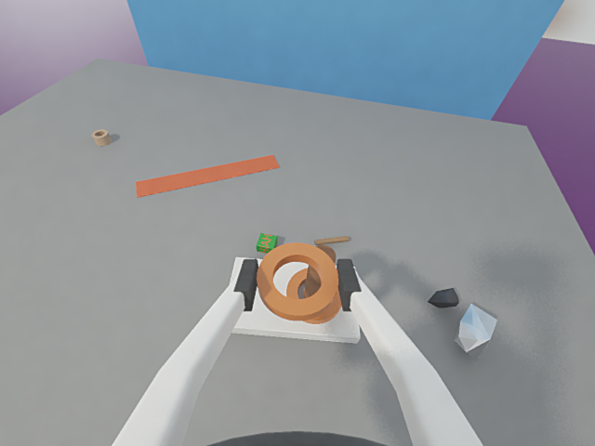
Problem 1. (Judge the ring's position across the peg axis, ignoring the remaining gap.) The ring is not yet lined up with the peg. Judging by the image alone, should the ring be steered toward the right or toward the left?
Toward the right
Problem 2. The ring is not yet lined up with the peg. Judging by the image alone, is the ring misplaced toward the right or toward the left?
Toward the left
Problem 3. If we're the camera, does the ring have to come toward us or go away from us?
away from us
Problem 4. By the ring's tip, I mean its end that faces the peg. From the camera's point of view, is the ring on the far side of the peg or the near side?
The near side
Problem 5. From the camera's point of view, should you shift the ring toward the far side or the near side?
The far side
